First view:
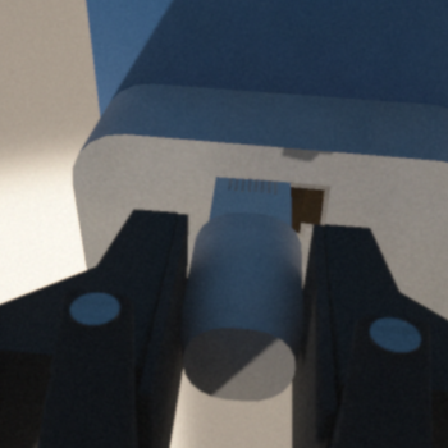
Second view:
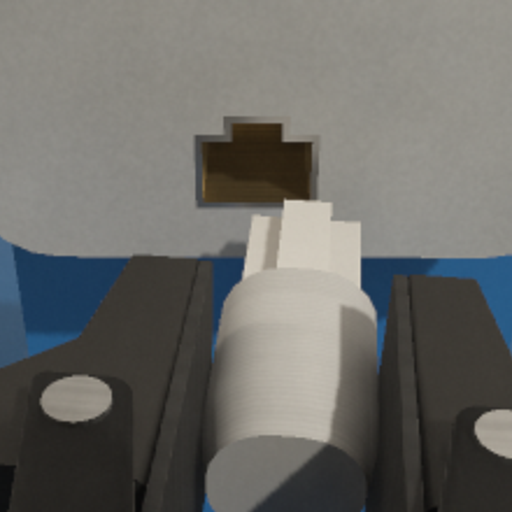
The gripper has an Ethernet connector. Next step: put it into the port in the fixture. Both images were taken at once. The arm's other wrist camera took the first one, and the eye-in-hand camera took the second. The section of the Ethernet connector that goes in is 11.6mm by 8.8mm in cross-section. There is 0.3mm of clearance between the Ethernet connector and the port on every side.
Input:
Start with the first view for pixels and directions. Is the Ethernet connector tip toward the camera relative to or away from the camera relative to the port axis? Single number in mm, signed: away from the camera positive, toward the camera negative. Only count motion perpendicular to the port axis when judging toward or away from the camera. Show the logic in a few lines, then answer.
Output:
The first view: tip at (251, 197), port at (286, 204)
The second view: tip at (304, 244), port at (256, 172)
Let g be the gap along the axis, d the offset away from the first view's camera, and s the offset to the right in the first view
s ≈ -5.8 mm
In the first view it looks -0.4 mm out along the axis: 0.57 g + 0.82 d + 0.04 s = -0.4
In the second view it looks 7.8 mm out along the axis: 0.41 g - 0.91 d - 0.1 s = 7.8
Solving: g = 6.7 mm, d = -4.9 mm
Answer: -4.9
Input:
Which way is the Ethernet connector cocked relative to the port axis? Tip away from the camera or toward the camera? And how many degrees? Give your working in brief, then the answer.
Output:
Tip at (251, 197)
30 mm back along its center line: (241, 322)
If it were straight, that would be at (221, 331)
The difference has a component of 11.5 px toward the camera
At about 5.58 px/mm, that's 11.5 / 5.58 = 2.1 mm
Its tail end leans asin(2.1 / 30) = 4° that way, so its tip points away from the camera
Answer: 4° away
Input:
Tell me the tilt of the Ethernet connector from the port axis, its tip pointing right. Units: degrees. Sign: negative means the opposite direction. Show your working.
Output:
Tip at (251, 197)
30 mm back along its center line: (241, 322)
If it were straight, that would be at (221, 331)
The difference has a component of 18.2 px right
At about 8.03 px/mm, that's 18.2 / 8.03 = 2.3 mm
Its tail end leans asin(2.3 / 30) = 4° that way, so its tip points left
Answer: -4
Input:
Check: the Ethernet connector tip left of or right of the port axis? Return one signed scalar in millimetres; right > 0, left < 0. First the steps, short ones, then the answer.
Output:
Tip at (251, 197), port at (286, 204)
Gap along the axis ≈ 6.7 mm
Pushed straight in, it lands at (256, 174)
Its miss has a component of 34.6 px left
Scale that way ≈ 5.97 px/mm
Offset = 34.6 / 5.97 = 5.8 mm
Answer: -5.8
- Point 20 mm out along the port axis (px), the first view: (274, 281)
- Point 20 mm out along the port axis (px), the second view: (257, 258)
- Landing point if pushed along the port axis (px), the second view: (302, 216)
